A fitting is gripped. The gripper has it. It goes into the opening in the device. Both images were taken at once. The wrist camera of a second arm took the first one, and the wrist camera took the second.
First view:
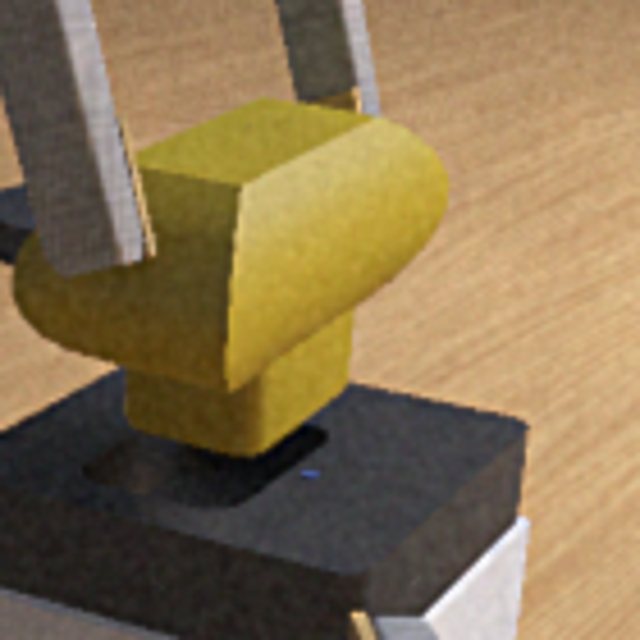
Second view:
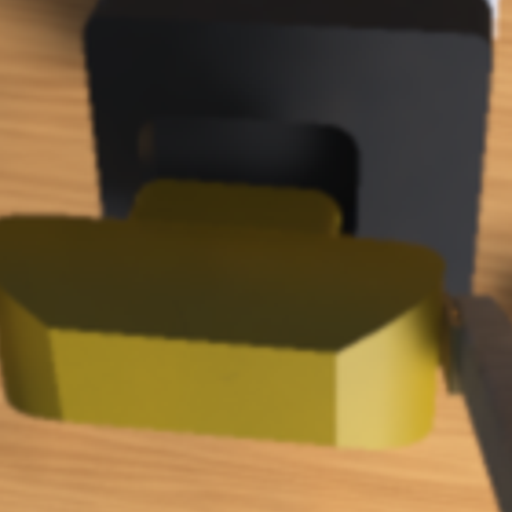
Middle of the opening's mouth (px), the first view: (209, 452)
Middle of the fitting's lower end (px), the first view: (239, 404)
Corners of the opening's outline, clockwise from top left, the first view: (66, 475), (194, 397), (343, 431), (227, 516)
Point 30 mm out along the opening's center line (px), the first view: (219, 209)
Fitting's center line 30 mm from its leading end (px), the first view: (252, 154)
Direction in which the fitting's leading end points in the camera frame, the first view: [-0.04, 0.88, 0.48]
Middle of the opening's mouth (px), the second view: (249, 185)
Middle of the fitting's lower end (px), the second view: (240, 235)
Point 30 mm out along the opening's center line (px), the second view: (216, 314)
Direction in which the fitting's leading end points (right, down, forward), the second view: [0.12, -0.61, 0.79]
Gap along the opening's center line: 0.72 cm
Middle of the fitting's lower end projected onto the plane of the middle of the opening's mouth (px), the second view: (248, 207)
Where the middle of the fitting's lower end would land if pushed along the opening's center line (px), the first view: (236, 460)
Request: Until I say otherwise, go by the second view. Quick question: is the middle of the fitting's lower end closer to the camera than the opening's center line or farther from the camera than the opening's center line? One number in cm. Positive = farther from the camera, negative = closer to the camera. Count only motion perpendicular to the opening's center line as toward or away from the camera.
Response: 0.39
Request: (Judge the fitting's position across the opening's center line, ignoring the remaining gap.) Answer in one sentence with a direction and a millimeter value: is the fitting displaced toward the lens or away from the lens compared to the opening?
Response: It is displaced 3.9 mm away from the lens.
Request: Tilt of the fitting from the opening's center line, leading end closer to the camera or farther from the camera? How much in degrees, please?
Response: Closer, 2 degrees
